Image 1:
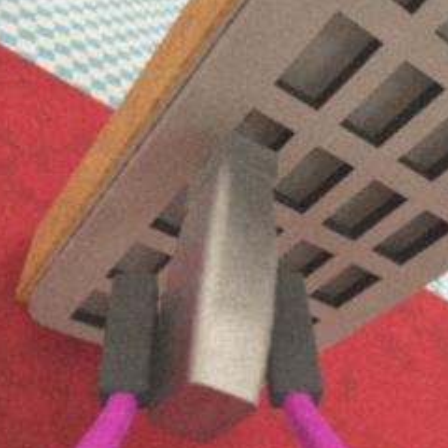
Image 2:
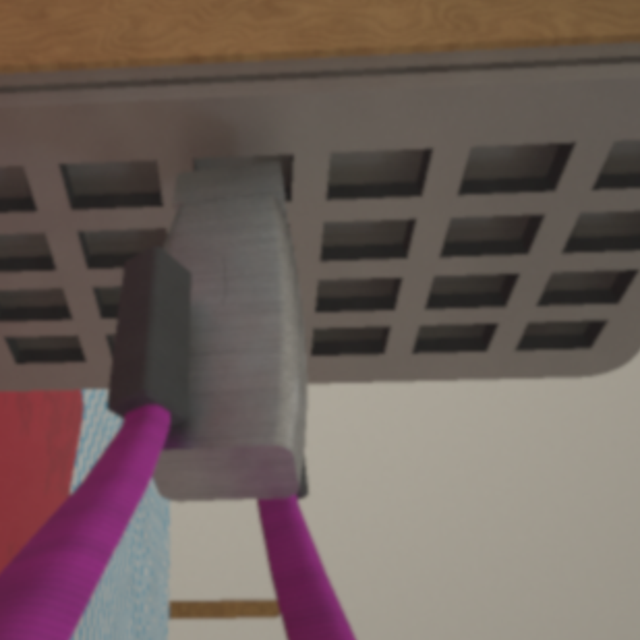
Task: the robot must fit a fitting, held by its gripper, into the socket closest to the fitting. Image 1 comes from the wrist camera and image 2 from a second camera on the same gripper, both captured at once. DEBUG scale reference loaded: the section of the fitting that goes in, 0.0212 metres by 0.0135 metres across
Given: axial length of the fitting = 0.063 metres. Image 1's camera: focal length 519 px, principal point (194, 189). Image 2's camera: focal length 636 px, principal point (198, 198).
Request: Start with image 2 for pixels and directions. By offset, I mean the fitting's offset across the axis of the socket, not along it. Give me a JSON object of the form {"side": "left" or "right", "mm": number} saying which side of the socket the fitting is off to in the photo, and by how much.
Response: {"side": "left", "mm": 2.4}

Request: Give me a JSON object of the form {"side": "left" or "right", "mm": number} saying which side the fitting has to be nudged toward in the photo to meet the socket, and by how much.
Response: {"side": "right", "mm": 2.4}

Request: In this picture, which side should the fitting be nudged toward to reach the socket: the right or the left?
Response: It should be nudged toward the right.

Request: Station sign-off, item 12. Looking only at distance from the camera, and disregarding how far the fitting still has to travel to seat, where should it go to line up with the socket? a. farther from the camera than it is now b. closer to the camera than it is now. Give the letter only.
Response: a

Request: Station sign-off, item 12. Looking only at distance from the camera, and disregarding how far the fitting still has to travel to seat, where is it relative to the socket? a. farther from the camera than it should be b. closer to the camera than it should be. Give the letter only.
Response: b

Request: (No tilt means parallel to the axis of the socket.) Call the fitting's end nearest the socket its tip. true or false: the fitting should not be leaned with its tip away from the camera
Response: true

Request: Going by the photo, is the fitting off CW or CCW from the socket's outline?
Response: It's off 7° CCW.

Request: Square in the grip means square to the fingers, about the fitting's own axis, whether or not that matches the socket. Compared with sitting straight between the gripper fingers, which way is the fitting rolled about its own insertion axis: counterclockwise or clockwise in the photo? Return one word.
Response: clockwise

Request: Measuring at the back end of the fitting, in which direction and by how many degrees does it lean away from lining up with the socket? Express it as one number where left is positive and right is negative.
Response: +3°

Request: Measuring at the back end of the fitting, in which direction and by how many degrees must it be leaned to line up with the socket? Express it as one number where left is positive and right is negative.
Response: -3°
